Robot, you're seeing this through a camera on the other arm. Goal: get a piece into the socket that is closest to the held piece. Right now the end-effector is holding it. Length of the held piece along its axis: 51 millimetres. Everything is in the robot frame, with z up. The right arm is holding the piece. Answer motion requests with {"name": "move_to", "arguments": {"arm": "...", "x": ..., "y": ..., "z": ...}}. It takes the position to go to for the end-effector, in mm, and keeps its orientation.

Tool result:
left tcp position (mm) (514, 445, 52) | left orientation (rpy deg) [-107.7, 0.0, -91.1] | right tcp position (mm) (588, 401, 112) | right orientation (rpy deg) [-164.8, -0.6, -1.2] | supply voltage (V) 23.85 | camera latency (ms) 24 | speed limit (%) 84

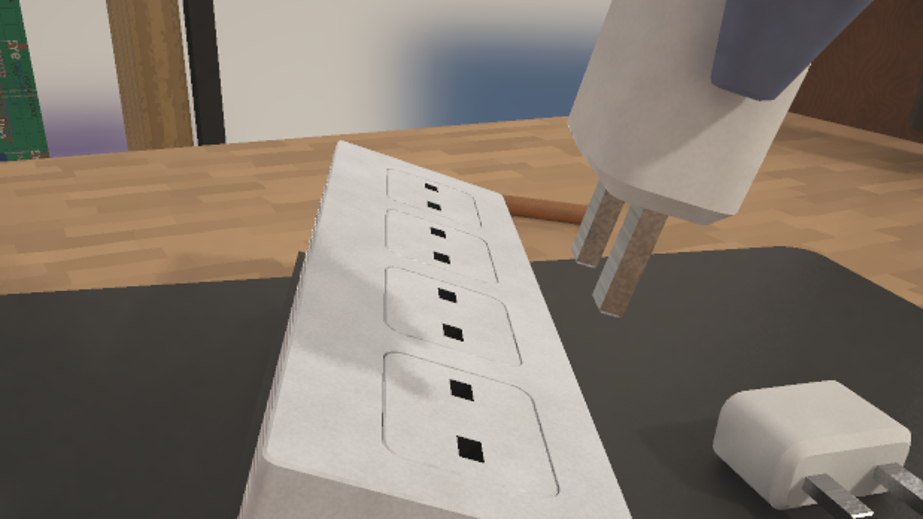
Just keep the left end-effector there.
{"name": "move_to", "arguments": {"arm": "left", "x": 514, "y": 445, "z": 52}}
